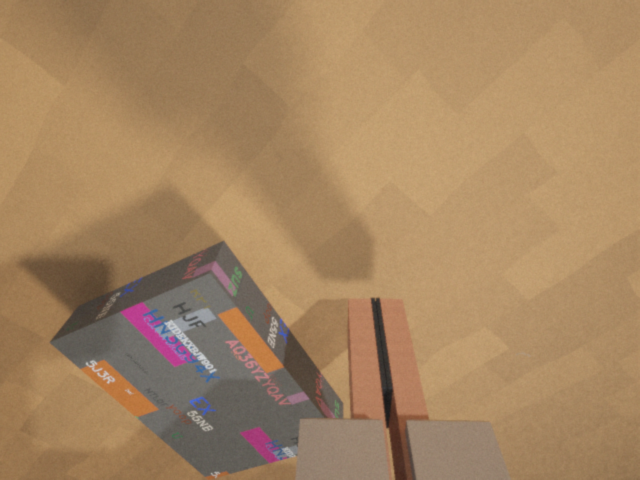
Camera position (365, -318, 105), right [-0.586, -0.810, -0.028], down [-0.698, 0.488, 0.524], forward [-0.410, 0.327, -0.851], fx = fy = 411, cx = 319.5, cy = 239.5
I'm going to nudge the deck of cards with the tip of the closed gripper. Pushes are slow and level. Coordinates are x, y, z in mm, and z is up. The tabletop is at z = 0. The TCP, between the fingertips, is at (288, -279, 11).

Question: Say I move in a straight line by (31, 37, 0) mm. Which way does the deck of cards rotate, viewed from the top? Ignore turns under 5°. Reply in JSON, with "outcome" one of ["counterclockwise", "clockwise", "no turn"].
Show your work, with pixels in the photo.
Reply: The push goes from (373, 316) to (213, 305).
In the photo, it goes mostly left.
The center of mass is at (215, 376). Projected to the push's height, it's at (213, 382).
The push's line passes above the center of mass.
Pushing left, above the center of mass, turns it counterclockwise.
Answer: {"outcome": "counterclockwise"}

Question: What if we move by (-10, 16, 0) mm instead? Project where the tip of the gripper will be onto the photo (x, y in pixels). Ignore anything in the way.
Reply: (348, 357)

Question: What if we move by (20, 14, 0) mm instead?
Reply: (296, 294)
